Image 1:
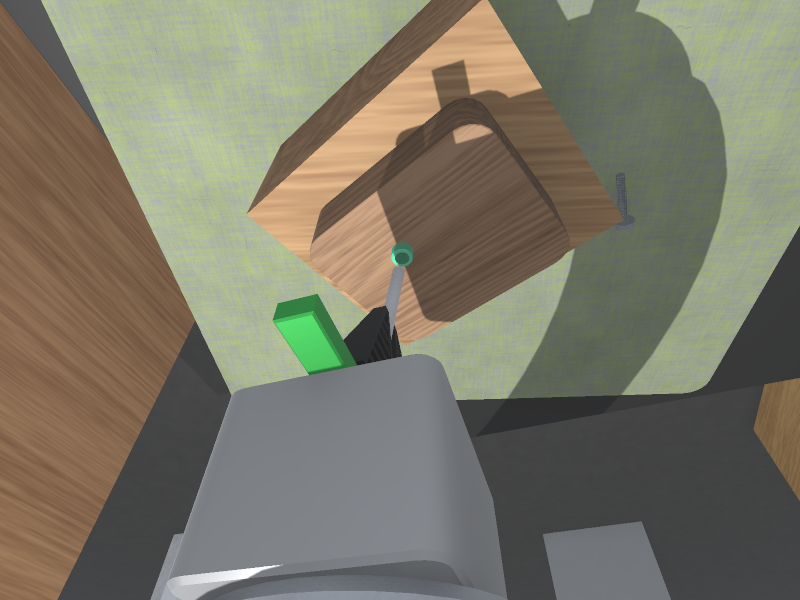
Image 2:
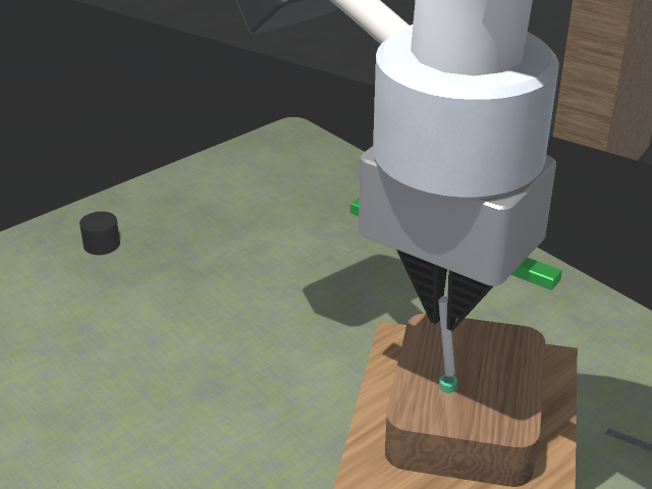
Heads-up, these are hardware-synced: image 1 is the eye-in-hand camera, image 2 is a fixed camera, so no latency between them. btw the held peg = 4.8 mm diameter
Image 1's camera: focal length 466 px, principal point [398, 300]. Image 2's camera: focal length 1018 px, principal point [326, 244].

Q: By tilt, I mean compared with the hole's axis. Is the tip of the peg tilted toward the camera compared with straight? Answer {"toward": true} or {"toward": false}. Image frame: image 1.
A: {"toward": false}

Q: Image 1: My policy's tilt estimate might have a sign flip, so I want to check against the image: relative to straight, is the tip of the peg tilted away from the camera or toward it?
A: The tip is tilted away from the camera.

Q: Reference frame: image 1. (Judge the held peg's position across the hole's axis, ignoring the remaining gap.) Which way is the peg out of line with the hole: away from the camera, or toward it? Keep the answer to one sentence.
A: It is out of line away from the camera.

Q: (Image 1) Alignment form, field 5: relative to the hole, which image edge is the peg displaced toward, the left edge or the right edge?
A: Left edge

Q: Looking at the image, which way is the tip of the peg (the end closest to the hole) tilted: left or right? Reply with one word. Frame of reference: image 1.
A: right

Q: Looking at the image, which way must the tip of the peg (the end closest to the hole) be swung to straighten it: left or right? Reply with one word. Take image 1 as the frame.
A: left
